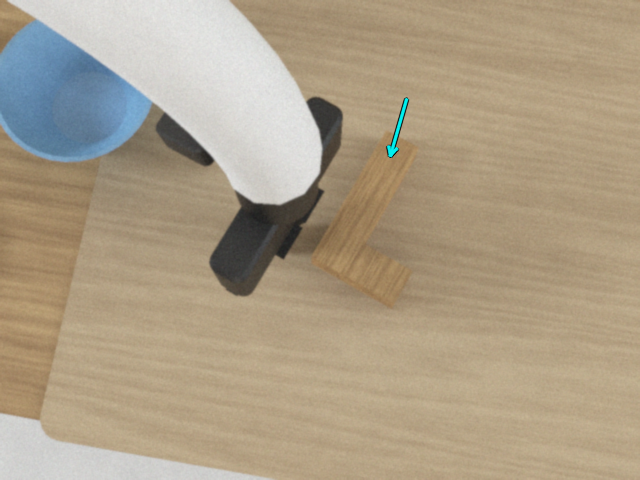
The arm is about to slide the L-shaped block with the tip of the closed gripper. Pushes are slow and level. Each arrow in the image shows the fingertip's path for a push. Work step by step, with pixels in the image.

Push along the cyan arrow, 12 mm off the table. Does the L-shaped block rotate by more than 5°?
Center of mass: (368, 224)
Path: (406, 99) to (390, 155)
Looking along the push, its line passes 2 mm left of the center of mass.
That leaves almost no lever to turn it.
Answer: No
